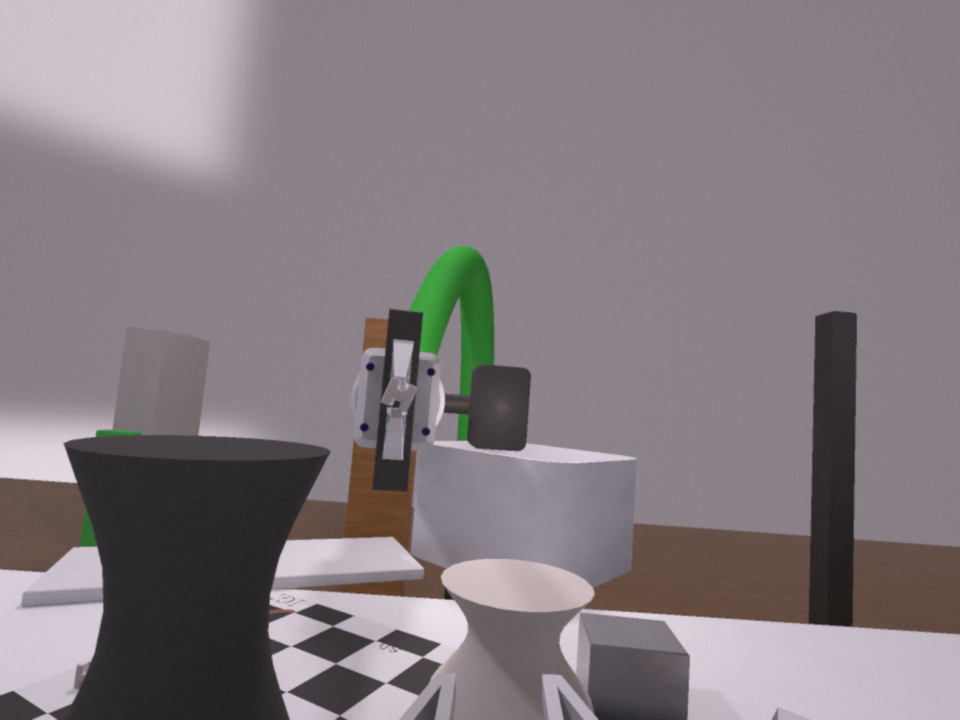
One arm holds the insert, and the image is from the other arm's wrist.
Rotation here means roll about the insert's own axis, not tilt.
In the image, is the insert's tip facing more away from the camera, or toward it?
Toward
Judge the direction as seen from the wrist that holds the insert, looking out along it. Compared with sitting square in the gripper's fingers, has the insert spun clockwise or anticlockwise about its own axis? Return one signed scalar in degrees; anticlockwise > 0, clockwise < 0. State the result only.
18.9
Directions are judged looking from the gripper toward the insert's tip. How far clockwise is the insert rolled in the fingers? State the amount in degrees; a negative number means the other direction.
-18.9
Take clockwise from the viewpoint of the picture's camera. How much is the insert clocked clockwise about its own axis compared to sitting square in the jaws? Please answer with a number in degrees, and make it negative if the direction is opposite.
18.9
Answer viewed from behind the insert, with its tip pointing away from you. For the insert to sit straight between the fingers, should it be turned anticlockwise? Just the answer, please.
No
